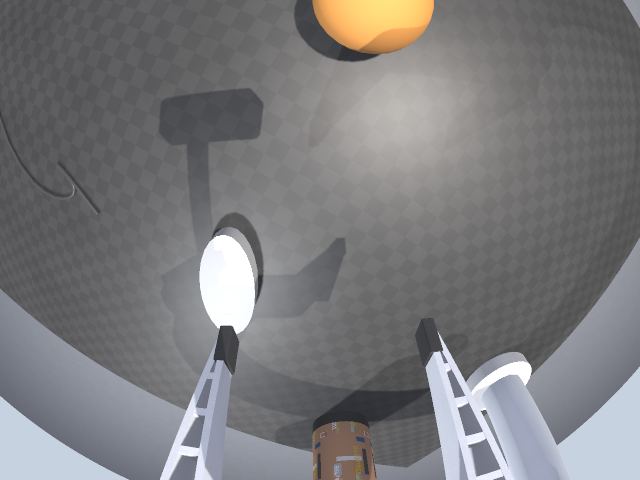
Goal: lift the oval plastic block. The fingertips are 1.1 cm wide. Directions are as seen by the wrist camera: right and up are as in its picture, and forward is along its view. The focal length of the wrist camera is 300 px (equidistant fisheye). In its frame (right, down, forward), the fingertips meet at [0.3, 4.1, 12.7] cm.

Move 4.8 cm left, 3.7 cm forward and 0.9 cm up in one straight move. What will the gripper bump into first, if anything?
Nothing

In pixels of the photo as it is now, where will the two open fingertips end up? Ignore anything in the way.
[176, 296] and [312, 296]
